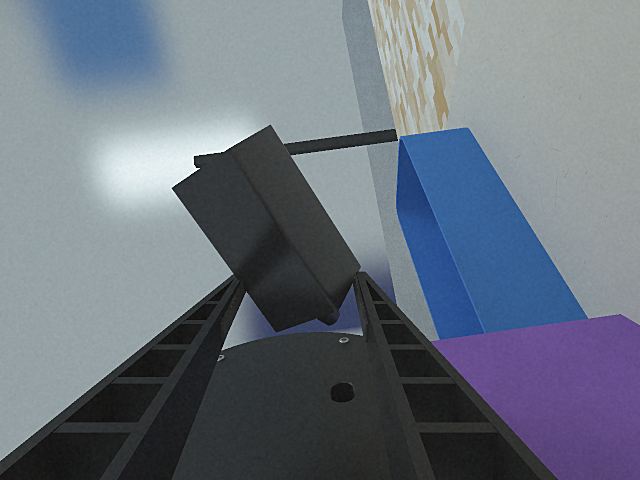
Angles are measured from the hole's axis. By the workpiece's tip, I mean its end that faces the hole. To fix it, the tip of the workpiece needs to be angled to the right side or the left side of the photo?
It needs to be angled to the left side.
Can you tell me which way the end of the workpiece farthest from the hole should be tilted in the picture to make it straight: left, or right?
Right
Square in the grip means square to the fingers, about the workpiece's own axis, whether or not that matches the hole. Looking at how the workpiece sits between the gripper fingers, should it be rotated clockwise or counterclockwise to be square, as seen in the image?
Counterclockwise
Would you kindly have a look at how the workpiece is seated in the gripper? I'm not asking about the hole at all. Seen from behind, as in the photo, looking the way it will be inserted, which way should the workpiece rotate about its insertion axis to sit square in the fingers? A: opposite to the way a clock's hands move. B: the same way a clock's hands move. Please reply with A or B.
A
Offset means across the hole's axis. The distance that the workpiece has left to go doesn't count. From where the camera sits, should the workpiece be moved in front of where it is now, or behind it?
behind
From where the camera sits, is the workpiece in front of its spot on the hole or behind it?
in front
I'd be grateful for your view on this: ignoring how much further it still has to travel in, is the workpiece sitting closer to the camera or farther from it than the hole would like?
closer
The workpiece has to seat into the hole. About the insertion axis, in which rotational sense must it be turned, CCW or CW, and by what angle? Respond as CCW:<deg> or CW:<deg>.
CCW:26
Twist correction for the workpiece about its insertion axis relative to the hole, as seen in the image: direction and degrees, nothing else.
counterclockwise 26°
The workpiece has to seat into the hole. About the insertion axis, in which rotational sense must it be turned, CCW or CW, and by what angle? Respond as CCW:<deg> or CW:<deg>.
CCW:26
